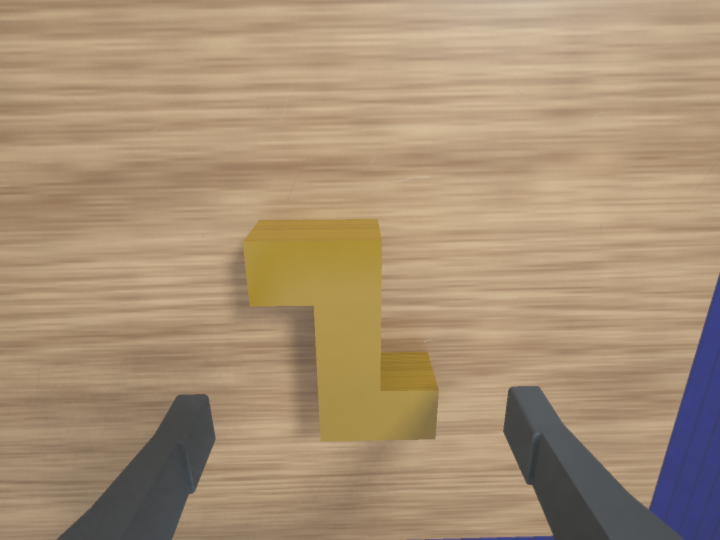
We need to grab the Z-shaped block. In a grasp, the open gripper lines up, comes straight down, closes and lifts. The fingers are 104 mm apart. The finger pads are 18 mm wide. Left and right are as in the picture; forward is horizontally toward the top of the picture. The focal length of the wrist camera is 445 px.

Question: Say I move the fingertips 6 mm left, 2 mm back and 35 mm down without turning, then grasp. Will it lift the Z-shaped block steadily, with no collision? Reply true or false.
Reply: false
